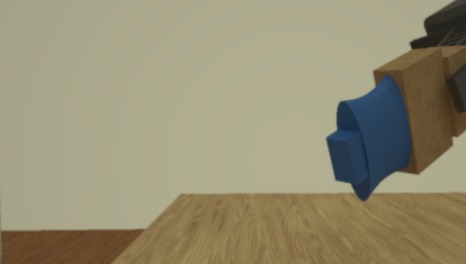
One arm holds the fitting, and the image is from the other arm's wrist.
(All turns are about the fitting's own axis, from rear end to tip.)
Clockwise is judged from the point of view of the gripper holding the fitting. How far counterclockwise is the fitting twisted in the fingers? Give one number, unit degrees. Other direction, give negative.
12
